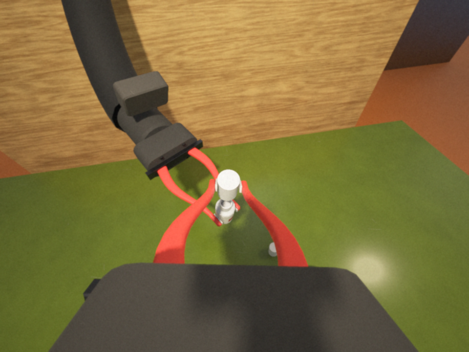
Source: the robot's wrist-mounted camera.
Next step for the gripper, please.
It's lined up and straight, so guide it straight on.
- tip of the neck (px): [226, 202]
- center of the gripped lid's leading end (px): [227, 191]
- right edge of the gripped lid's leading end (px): [236, 193]
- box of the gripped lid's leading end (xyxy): [217, 183, 236, 200]
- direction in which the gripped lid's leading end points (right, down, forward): [-0.08, 0.45, 0.89]
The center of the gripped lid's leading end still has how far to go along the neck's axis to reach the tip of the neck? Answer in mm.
Can't tell exactly at this size: roughly 24 to 45 mm. A closer look would settle it.
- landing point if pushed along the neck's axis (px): [225, 202]
